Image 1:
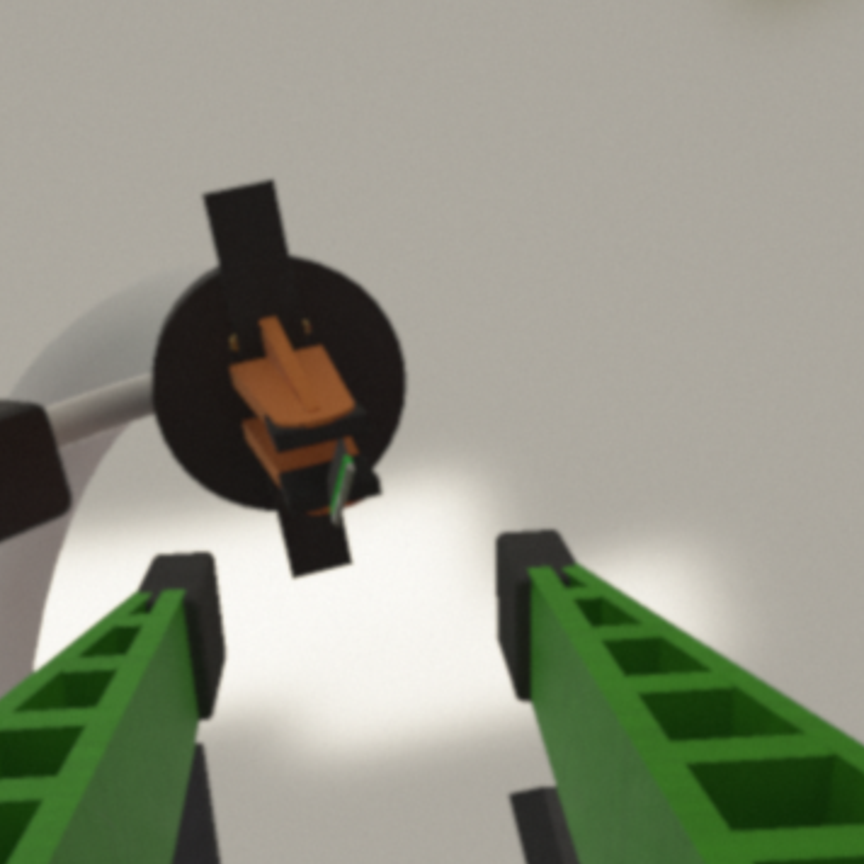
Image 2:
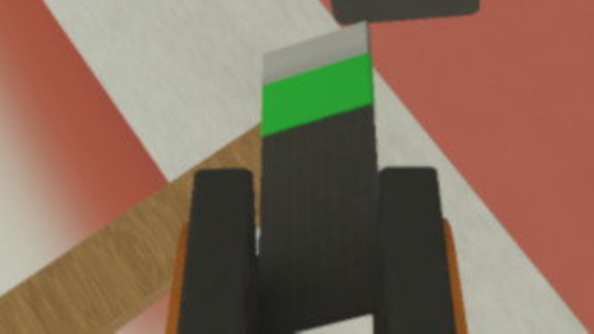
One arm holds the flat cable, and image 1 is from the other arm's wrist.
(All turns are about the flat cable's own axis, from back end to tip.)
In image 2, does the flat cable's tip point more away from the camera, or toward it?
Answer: away

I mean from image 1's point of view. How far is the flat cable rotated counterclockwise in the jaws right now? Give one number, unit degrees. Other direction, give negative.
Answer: -25

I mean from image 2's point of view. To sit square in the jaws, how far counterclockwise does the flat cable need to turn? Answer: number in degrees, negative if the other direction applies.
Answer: -25
